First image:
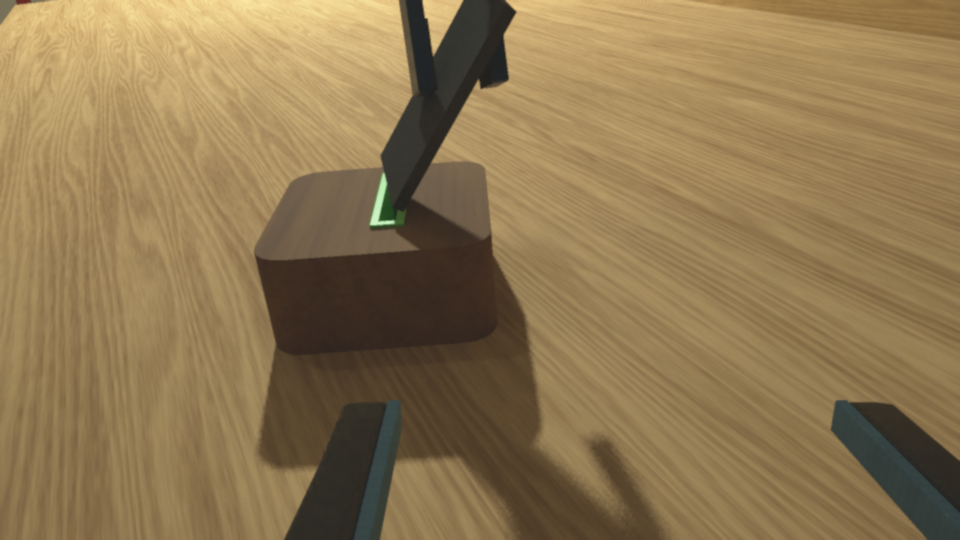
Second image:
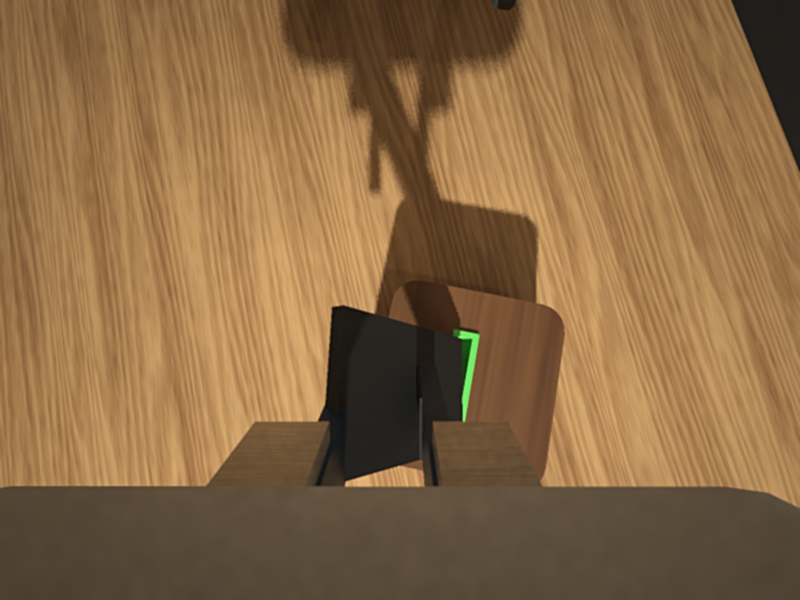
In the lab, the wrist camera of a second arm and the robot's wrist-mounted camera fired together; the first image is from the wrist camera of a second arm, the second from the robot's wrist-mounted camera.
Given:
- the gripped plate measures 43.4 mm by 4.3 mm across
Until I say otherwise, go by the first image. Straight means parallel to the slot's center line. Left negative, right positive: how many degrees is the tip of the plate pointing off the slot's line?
-34°
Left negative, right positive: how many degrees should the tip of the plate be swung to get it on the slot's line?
34°
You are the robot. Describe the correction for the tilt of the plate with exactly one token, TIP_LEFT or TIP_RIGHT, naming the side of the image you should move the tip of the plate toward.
TIP_RIGHT
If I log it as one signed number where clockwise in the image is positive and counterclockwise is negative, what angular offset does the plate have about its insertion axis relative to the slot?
-11°
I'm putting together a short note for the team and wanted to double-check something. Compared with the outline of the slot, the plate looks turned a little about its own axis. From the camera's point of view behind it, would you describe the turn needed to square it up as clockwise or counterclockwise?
Clockwise
